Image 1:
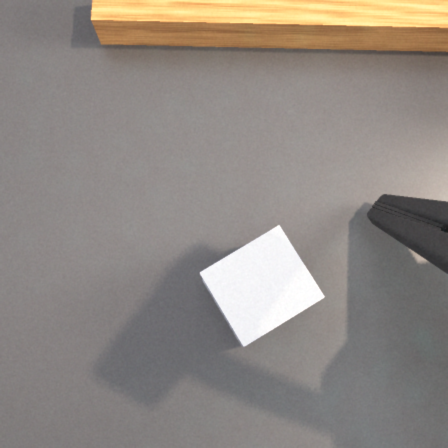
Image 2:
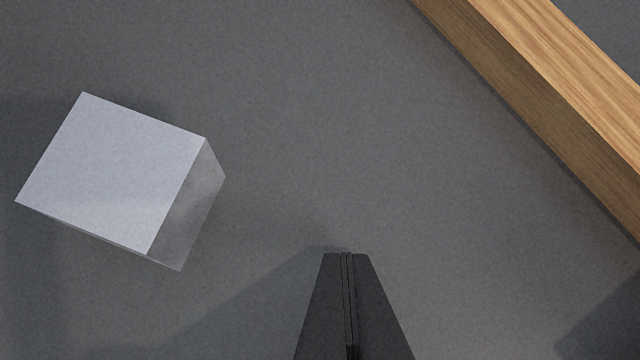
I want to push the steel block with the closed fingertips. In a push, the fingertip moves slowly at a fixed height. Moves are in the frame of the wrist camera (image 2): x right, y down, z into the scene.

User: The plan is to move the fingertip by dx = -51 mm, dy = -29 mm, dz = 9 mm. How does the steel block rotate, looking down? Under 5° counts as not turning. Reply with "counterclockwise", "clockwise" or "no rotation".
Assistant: counterclockwise
